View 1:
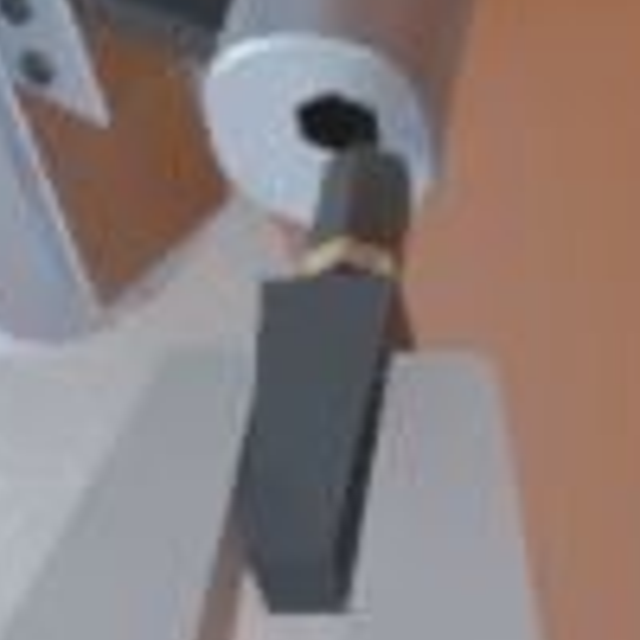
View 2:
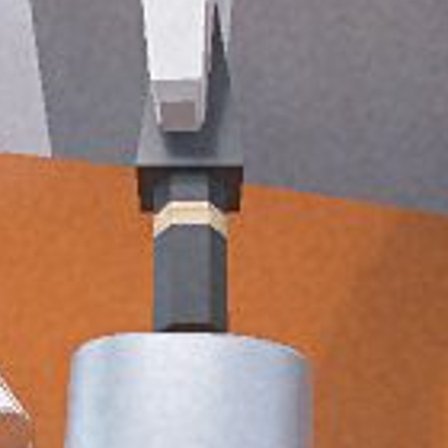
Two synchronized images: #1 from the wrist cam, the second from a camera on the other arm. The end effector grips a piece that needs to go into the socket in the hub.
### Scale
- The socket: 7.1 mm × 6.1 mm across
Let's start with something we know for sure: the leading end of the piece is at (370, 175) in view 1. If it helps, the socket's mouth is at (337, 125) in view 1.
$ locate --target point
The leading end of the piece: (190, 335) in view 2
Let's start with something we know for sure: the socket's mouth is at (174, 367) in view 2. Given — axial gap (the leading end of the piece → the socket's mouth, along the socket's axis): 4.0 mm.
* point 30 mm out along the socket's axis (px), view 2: (190, 71)
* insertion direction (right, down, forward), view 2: [-0.05, 0.96, -0.26]
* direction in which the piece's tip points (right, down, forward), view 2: [0.01, 0.95, -0.32]
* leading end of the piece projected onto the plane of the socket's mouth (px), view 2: (188, 377)
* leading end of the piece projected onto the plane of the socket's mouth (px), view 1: (379, 136)

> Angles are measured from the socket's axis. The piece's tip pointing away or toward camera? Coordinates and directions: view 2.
toward

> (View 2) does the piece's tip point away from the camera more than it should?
no

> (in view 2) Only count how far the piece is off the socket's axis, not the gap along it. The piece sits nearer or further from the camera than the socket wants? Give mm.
Further, 2.9 mm.

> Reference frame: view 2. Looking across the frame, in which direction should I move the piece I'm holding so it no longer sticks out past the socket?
To the left.
